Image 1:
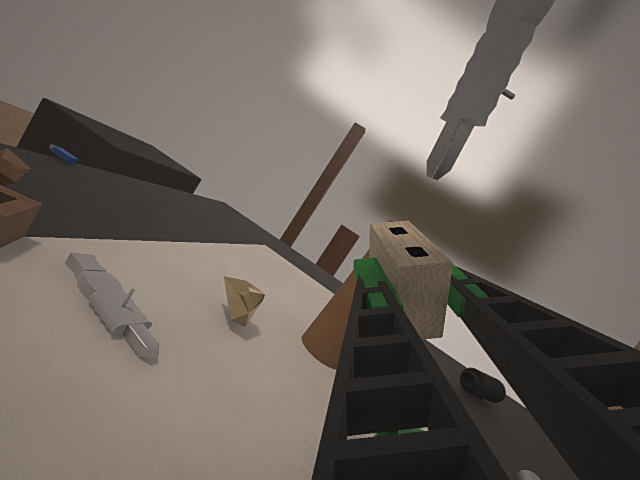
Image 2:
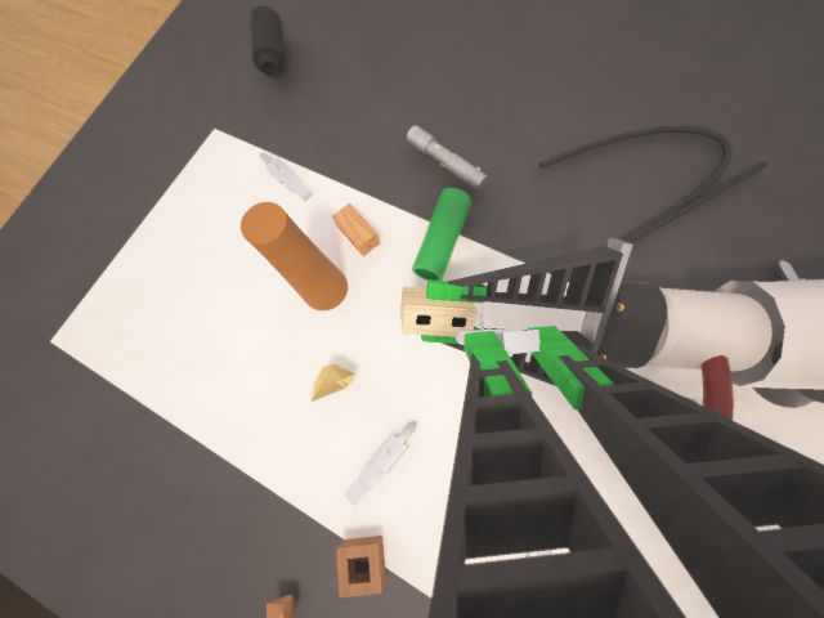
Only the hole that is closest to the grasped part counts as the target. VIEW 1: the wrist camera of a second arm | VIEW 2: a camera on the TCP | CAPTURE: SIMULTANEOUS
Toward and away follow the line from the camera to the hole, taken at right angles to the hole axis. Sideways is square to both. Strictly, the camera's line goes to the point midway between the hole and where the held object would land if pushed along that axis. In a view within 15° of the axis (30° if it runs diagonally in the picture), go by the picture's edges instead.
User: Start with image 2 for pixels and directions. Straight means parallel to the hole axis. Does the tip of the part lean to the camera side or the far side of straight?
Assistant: It leans to the far side, by 22.8°.
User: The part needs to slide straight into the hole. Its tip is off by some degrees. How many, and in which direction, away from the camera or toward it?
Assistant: 22.8 degrees, away from the camera.
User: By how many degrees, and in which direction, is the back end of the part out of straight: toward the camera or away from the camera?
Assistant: 22.8°, toward the camera
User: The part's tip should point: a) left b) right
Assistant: b
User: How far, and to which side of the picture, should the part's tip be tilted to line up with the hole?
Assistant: 11.0° to the right
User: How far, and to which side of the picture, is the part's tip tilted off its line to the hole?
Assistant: 11.0° to the left
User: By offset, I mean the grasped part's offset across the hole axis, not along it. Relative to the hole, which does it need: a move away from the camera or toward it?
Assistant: away
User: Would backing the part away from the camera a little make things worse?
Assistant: No
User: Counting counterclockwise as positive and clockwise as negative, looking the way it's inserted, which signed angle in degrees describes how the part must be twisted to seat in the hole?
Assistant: -9.0°
